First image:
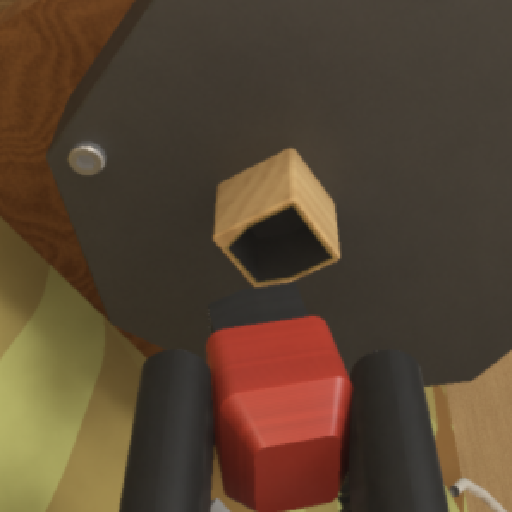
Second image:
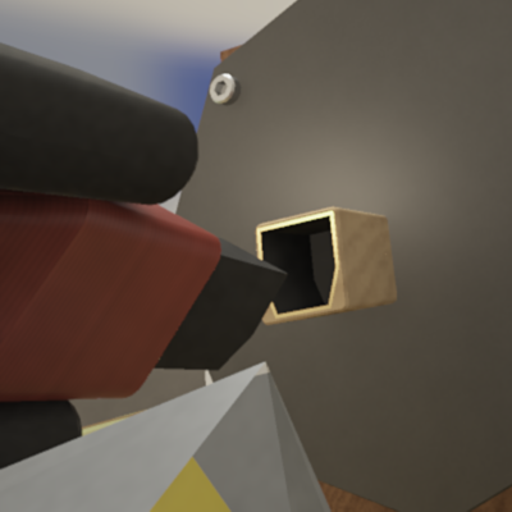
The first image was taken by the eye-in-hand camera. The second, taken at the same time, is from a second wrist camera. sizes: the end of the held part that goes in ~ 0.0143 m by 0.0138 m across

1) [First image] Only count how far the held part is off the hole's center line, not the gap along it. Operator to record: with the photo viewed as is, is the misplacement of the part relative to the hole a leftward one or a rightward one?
Leftward
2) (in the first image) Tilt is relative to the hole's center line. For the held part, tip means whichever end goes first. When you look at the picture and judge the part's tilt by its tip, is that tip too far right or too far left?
The tip is too far left.
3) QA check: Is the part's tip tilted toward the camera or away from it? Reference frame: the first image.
The tip is tilted 7° away from the camera.
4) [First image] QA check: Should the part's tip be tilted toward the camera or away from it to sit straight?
The tip should be tilted 7° toward the camera.
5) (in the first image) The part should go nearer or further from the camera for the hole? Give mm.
Nearer, 3 mm.
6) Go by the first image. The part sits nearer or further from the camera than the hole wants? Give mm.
Further, 3 mm.
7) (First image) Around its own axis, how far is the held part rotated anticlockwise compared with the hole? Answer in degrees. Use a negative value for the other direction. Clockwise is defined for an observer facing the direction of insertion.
-32
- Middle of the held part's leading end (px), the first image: (252, 320)
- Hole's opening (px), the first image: (277, 249)
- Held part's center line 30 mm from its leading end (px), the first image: (295, 467)
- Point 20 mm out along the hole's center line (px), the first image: (279, 335)
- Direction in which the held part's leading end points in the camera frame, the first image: [-0.20, -0.43, 0.88]
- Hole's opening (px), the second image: (298, 265)
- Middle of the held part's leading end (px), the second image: (227, 304)
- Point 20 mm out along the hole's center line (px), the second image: (182, 266)
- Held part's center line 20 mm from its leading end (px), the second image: (50, 272)
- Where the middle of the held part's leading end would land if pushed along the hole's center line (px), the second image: (302, 297)
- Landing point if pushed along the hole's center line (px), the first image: (253, 261)
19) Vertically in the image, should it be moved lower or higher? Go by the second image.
Higher
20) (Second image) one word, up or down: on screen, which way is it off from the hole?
down
